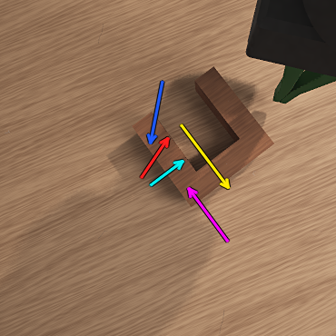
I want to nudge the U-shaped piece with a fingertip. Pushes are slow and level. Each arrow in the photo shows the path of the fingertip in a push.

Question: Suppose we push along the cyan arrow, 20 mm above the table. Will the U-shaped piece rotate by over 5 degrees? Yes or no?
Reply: No
